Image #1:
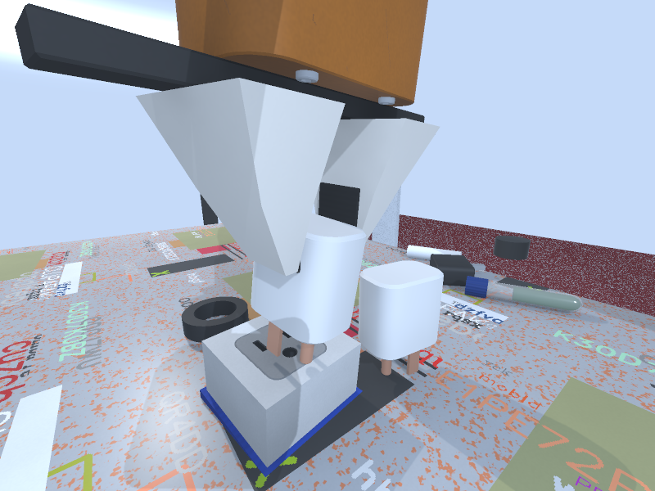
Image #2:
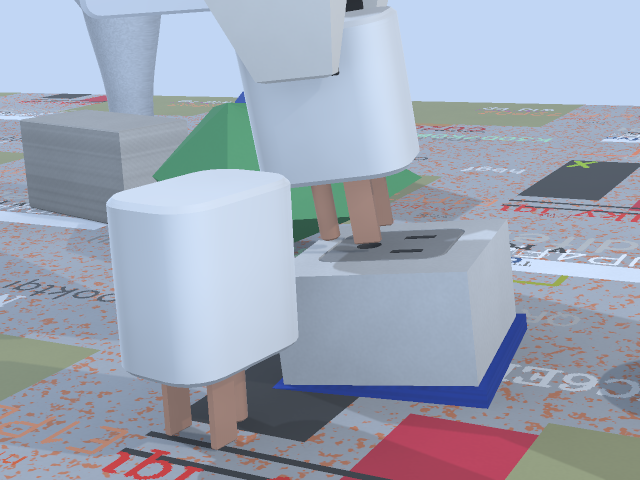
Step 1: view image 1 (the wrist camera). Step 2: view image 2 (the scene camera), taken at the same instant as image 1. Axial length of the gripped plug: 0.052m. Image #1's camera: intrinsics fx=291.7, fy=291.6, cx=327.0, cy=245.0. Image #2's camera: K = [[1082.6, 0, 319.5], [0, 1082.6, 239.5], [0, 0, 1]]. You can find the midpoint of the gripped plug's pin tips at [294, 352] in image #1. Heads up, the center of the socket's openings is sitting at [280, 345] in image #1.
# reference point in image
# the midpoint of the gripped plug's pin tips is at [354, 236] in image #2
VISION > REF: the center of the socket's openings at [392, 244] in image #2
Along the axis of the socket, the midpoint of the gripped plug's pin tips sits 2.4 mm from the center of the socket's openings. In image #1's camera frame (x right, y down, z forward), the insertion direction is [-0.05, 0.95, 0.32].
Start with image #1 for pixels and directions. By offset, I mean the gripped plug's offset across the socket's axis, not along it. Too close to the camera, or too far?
Too close.
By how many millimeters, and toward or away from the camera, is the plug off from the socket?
7.9 mm toward the camera.
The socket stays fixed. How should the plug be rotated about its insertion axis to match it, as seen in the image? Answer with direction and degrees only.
clockwise 3 degrees
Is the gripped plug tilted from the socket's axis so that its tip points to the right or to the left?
left
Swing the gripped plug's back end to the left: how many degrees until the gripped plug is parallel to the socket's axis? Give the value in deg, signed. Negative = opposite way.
5
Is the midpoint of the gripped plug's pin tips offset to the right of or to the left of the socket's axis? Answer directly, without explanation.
right
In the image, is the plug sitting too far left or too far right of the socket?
Right
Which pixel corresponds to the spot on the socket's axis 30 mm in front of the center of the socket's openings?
[281, 278]
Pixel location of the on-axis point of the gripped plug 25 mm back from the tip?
[302, 293]
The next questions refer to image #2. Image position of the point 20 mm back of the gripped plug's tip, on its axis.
[339, 155]
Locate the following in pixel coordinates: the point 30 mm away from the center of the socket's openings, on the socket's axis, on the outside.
[378, 119]
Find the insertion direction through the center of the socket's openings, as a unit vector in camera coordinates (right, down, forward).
[0.13, 0.97, 0.22]
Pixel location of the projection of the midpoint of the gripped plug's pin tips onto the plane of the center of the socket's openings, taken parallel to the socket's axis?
[355, 245]
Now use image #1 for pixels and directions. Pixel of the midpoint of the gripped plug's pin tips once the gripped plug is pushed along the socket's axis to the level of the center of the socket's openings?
[294, 357]
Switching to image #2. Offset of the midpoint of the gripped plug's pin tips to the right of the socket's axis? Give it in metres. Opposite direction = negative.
-0.0089
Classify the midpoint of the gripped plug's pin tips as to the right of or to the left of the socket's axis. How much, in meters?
0.0089 m left
